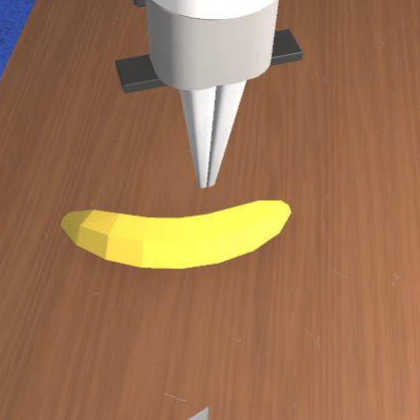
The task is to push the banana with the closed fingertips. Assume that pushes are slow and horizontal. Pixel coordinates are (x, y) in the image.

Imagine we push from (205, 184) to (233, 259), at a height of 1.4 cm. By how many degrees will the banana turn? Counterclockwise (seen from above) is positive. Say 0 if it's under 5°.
-33
